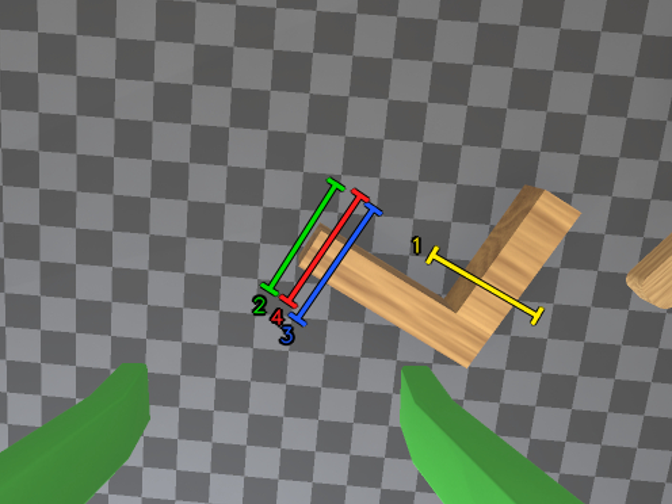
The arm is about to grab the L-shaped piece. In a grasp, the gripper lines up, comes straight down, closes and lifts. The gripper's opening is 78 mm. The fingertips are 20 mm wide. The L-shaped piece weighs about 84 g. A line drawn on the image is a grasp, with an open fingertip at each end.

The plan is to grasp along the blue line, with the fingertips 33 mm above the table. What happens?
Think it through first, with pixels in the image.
Open fingertips: (297, 319) and (373, 208)
Way in: clear.
Between the pads: nothing. They close 6 mm short of it.
Answer: The fingers miss it, and close on air.
